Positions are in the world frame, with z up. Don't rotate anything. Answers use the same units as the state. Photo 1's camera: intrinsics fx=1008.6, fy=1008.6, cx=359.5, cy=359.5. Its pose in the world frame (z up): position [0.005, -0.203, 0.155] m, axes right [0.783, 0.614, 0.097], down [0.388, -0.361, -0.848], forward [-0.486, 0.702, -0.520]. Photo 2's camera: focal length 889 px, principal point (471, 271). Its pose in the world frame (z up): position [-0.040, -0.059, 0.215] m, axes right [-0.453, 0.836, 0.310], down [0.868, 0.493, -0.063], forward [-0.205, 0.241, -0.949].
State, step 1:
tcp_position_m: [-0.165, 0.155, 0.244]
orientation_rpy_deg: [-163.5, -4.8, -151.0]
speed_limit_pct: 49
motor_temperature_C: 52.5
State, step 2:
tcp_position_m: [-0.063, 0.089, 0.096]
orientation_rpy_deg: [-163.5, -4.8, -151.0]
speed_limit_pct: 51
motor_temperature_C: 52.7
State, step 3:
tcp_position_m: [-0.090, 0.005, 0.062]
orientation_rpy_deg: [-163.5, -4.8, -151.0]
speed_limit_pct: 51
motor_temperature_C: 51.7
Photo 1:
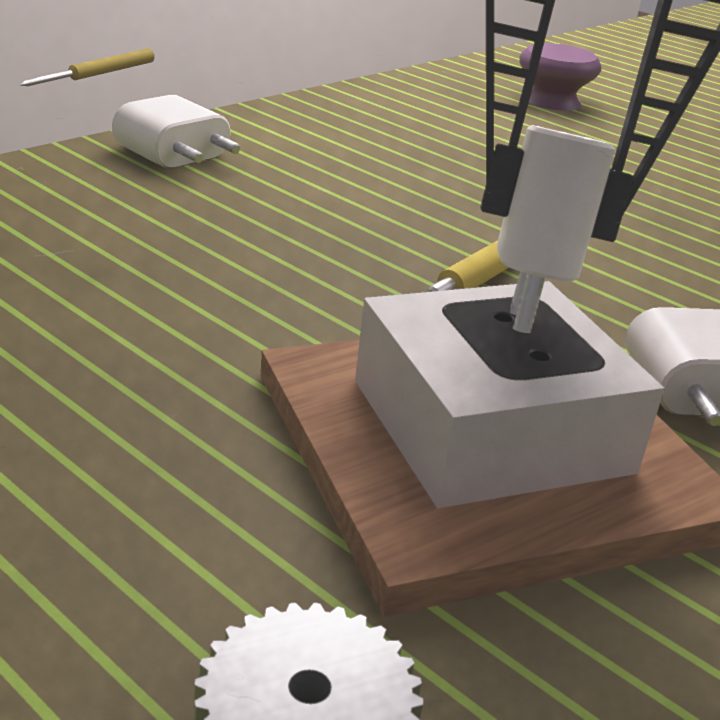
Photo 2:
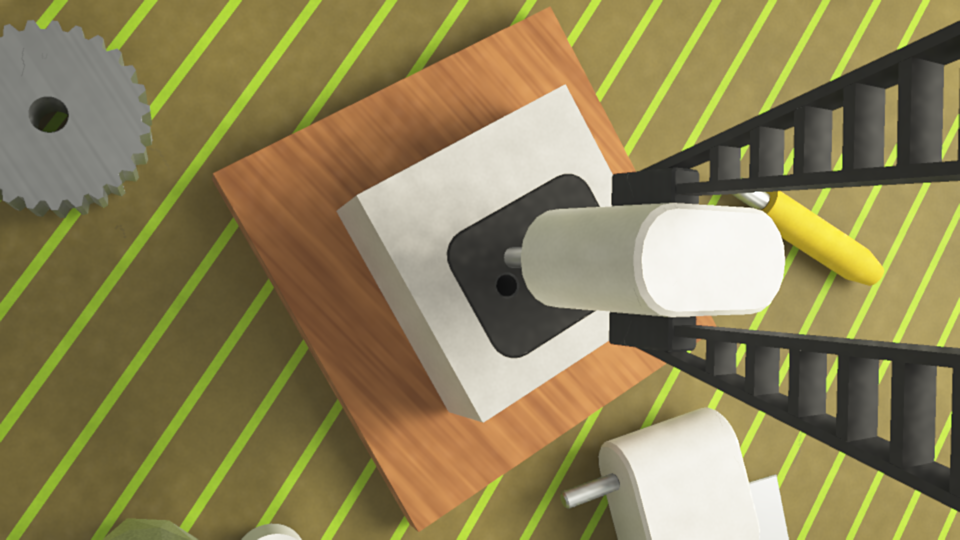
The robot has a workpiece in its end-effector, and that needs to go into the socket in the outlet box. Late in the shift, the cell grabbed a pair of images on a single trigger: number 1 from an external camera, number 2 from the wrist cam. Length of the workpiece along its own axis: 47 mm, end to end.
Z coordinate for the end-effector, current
0.062 m
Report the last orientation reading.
[-163.5, -4.8, -151.0]
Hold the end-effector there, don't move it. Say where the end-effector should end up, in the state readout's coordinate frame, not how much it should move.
[-0.090, 0.005, 0.062]
